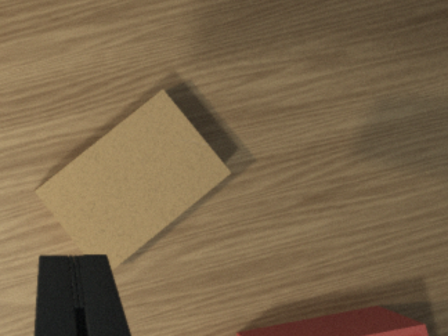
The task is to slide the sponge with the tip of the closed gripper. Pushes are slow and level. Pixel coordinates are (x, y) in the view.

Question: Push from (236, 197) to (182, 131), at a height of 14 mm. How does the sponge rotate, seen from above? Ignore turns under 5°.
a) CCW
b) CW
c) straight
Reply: a
